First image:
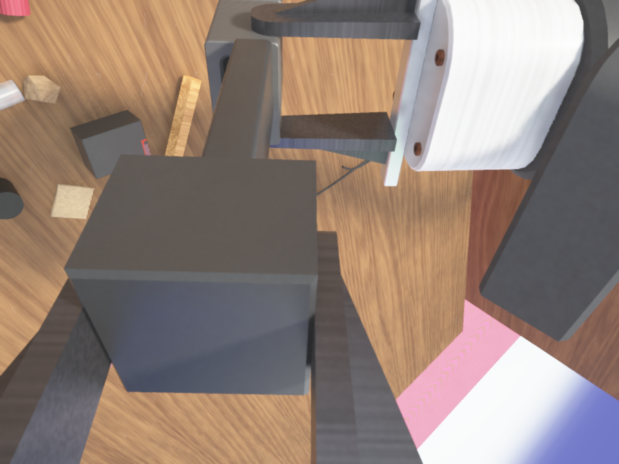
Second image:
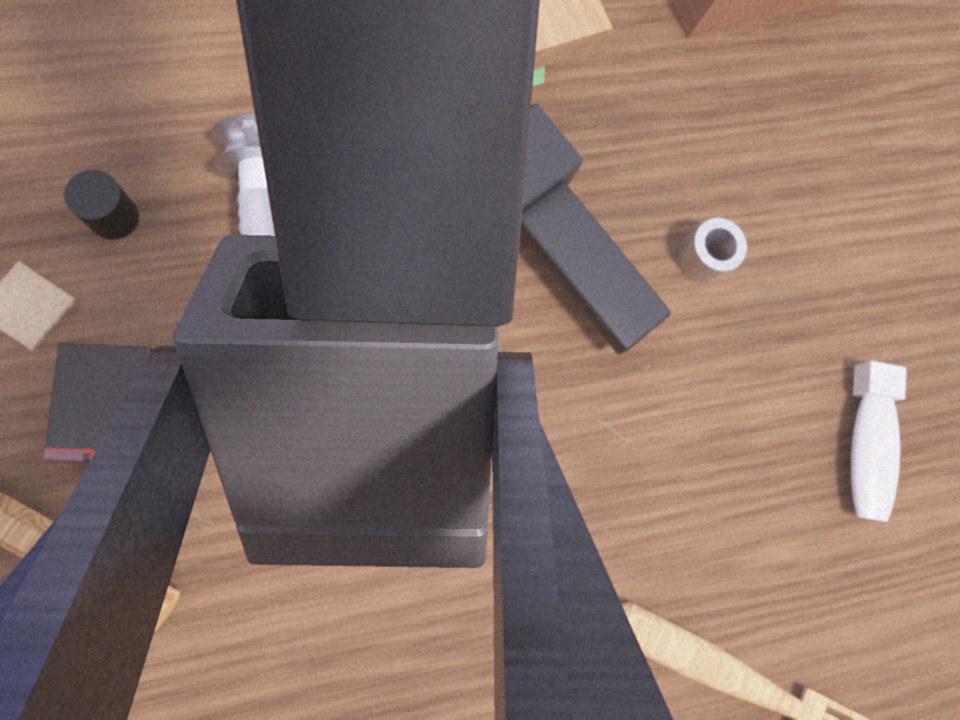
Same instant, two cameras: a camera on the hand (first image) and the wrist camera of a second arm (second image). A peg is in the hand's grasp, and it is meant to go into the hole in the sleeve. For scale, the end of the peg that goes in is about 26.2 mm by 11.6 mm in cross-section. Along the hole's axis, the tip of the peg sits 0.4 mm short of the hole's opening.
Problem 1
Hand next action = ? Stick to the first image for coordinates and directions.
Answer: Shift the peg 2.3 mm left and 7.9 mm away from the camera. Then guide it straight in.
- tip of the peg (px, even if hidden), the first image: [255, 78]
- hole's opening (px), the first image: [245, 98]
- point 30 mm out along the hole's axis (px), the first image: [237, 150]
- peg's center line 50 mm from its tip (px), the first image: [237, 172]
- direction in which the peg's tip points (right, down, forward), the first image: [0.00, -0.70, 0.71]
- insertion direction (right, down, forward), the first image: [-0.02, -0.71, 0.70]
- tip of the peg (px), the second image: [403, 300]
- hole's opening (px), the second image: [347, 284]
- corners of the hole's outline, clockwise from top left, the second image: [250, 254], [457, 258], [455, 318], [224, 313]
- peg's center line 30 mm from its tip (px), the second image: [394, 43]
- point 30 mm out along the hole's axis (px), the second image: [318, 35]
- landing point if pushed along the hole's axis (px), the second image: [403, 303]
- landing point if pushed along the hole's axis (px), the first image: [255, 77]
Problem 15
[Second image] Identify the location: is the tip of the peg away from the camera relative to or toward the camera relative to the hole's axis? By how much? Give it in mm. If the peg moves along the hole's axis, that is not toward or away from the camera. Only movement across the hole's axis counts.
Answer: toward, 4.8 mm
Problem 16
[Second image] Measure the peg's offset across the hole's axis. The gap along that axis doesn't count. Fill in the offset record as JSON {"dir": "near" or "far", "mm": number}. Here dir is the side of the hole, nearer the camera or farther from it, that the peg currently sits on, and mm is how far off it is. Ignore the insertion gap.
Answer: {"dir": "near", "mm": 4.8}
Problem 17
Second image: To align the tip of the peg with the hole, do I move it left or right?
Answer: left
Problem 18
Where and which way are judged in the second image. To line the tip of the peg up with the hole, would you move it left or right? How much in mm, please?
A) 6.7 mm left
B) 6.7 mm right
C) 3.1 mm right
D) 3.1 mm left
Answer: A
